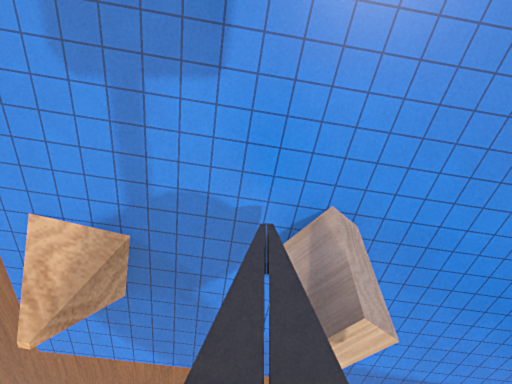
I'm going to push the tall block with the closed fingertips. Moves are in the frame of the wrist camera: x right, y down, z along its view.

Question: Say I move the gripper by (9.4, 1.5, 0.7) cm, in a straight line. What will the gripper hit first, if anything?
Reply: The tall block

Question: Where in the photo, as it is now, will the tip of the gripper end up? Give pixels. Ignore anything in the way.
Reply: (443, 254)
